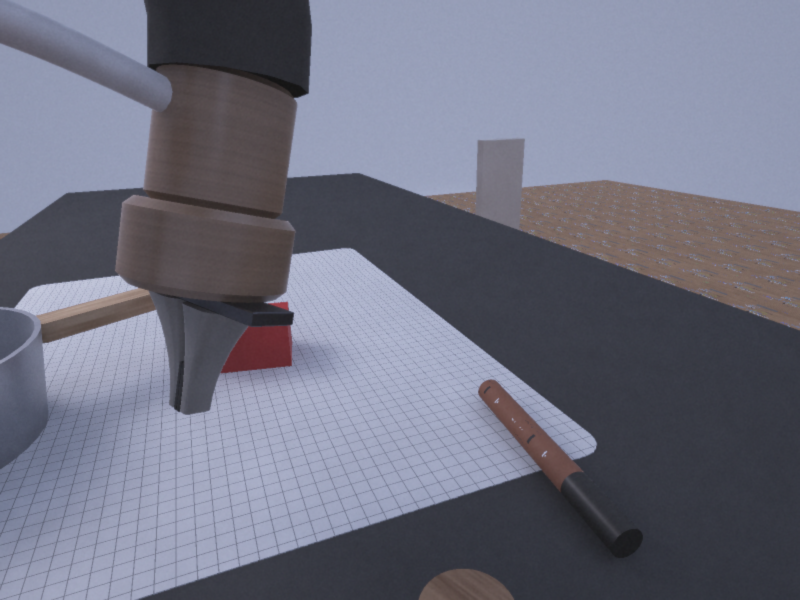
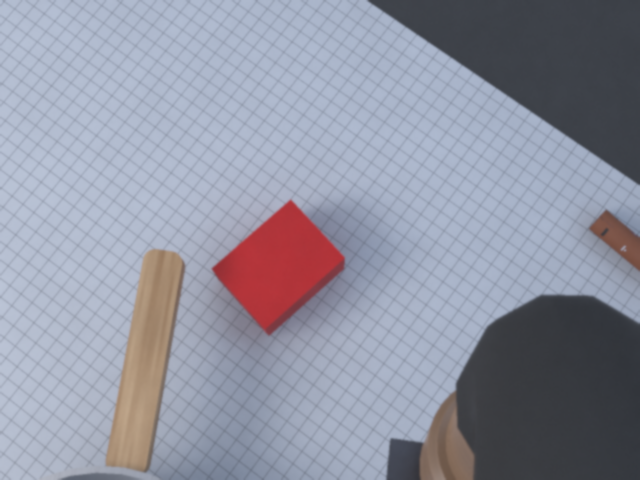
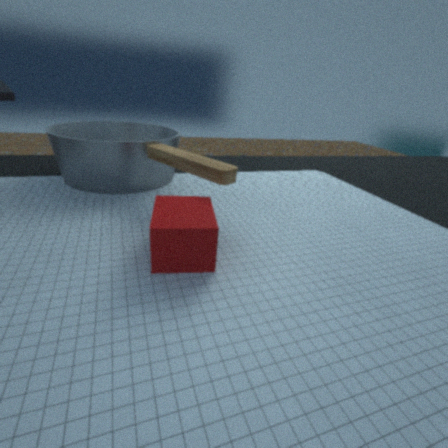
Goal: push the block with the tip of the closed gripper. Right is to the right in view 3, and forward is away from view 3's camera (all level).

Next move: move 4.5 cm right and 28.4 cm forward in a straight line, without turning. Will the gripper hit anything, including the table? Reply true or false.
true
